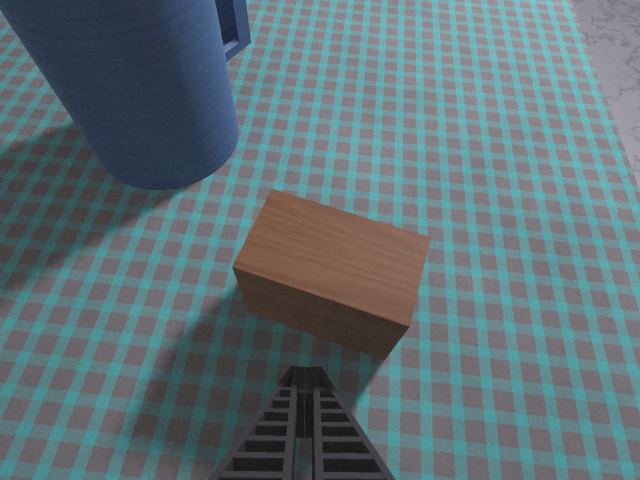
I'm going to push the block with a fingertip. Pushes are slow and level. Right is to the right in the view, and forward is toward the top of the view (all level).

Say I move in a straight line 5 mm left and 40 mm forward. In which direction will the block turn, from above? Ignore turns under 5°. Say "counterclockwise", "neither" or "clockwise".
clockwise
